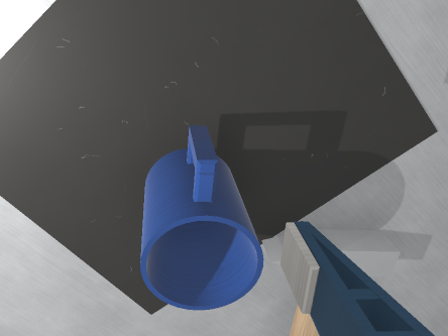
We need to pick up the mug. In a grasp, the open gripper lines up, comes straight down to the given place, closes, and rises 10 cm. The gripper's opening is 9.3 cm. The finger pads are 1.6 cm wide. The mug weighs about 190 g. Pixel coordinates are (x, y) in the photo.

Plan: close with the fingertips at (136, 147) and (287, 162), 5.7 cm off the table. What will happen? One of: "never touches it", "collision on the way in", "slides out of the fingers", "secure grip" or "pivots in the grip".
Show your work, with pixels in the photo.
Way in: clear.
The fingers overlap it by 1.6 cm from their tips.
Width at the pads: 1.1 cm
Once gripped, the pads press on it head-on.
Weight: about 190 g
Center of mass: (194, 208), 5.3 cm horizontally from the middle of where it's gripped
The pads can hold that.
Answer: secure grip
